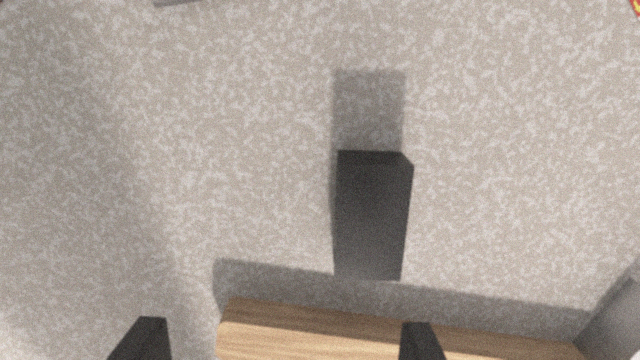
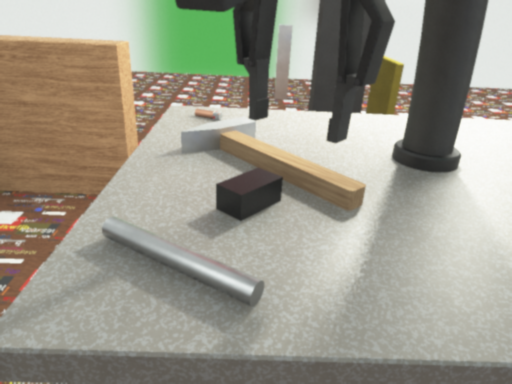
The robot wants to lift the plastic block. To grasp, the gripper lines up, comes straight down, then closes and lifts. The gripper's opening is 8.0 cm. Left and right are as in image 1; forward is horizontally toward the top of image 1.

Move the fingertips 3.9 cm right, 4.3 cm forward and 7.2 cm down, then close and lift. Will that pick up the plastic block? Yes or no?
Yes

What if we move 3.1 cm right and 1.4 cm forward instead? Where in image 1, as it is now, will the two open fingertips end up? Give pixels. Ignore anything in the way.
(256, 304) and (494, 309)

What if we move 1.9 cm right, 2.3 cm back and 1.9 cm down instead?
(240, 347) and (430, 351)

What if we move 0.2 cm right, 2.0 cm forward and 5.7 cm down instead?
(217, 217) and (382, 221)

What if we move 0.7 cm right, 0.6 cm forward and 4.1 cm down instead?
(220, 261) and (396, 265)

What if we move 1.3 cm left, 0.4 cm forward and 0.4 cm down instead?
(137, 321) and (362, 325)
